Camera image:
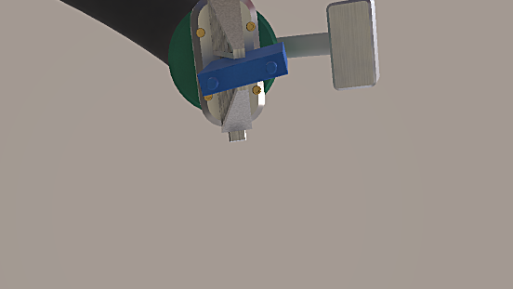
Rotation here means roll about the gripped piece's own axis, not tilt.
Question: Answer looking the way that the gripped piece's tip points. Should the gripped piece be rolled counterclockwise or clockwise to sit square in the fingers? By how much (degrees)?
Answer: 9° counterclockwise
